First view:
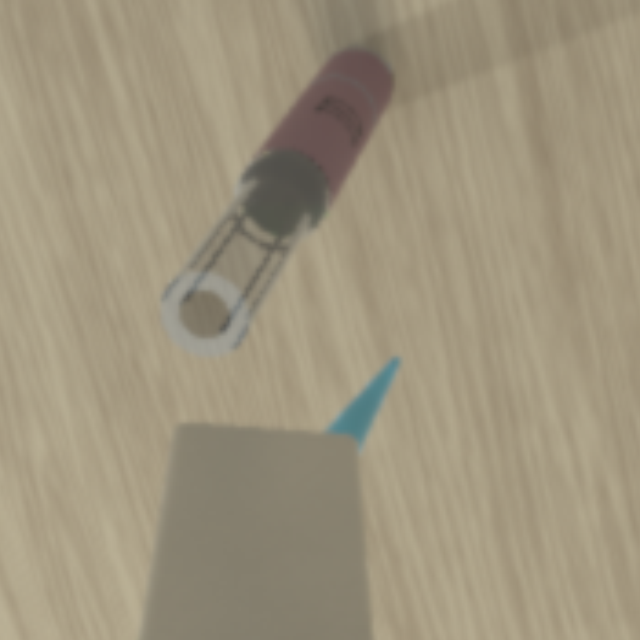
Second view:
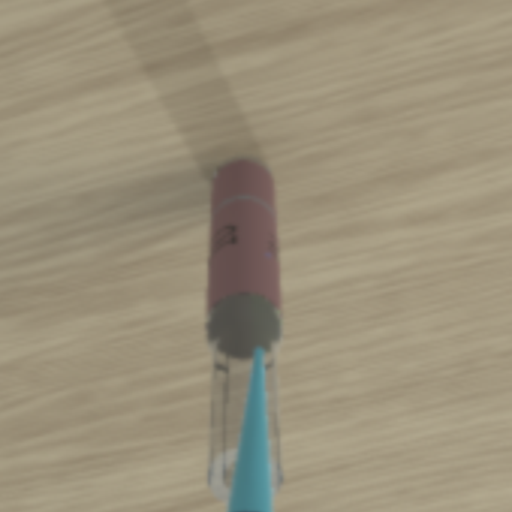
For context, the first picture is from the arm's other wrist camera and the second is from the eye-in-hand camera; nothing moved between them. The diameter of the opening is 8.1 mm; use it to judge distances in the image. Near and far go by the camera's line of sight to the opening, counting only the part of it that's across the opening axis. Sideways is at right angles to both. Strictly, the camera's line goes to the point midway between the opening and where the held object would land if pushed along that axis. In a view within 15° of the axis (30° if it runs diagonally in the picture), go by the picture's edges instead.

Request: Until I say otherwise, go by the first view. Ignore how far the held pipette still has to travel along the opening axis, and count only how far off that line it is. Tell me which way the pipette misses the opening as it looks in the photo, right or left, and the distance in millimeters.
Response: Right, 28.2 millimeters
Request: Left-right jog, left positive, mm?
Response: 28.2 mm
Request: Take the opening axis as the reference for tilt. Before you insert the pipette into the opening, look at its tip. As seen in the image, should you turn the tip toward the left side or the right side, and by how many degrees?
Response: The left side, 6 degrees
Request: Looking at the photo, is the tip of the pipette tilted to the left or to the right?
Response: To the right.
